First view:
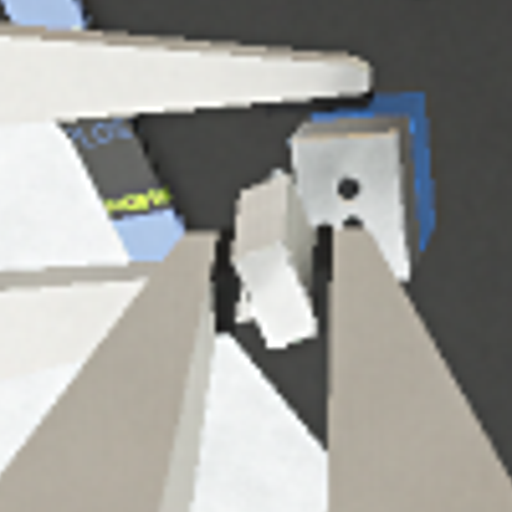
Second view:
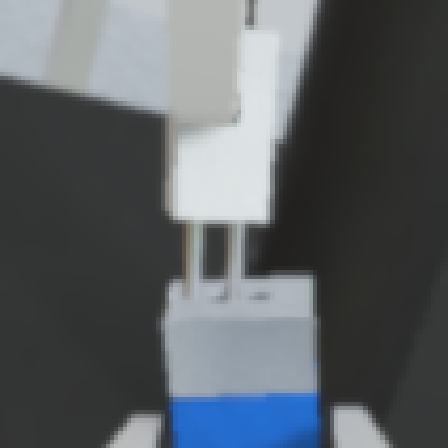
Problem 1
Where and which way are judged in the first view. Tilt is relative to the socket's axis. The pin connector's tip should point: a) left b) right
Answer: b
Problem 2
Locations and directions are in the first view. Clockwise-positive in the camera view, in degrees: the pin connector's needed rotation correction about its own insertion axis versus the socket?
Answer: 15.5°
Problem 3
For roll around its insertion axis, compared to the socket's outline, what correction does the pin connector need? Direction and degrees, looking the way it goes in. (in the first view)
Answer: Clockwise 15.5°
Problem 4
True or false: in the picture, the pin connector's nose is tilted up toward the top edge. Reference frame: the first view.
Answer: True
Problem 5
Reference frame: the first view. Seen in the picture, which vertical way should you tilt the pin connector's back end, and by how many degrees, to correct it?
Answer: Up, 5.8°
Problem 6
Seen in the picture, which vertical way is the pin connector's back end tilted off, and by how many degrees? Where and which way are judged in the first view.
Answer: Down, 5.8°
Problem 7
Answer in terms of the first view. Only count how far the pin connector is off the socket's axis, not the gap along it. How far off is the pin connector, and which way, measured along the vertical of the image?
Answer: 2.2 mm toward the top
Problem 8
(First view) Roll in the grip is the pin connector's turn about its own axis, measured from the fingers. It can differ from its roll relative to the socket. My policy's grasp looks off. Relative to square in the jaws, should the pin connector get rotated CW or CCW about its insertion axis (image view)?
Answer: CW
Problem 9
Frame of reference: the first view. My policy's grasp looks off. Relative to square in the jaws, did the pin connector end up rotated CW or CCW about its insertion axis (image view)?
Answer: CCW
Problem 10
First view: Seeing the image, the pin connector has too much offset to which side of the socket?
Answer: The left
